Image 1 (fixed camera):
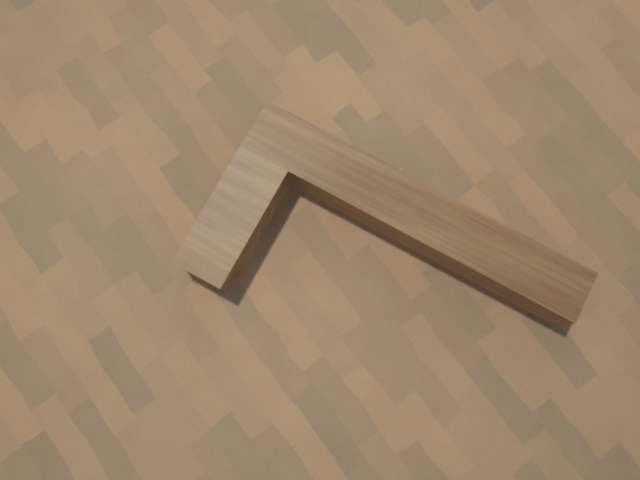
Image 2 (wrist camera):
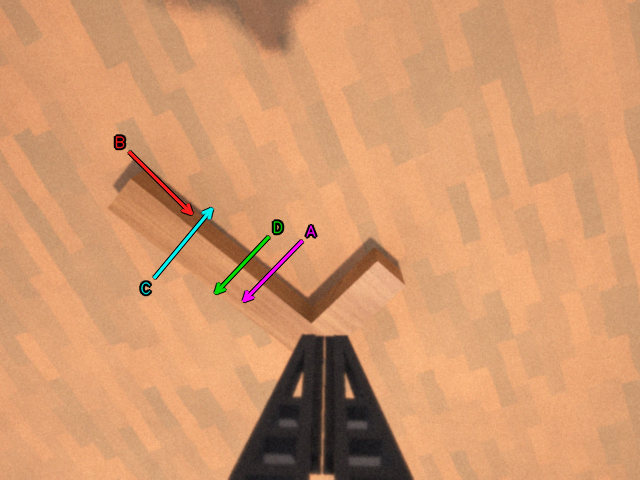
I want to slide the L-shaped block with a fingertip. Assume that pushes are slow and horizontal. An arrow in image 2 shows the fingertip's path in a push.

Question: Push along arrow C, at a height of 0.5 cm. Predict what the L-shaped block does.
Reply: It slides, and turns clockwise by about 25° (seen from above).
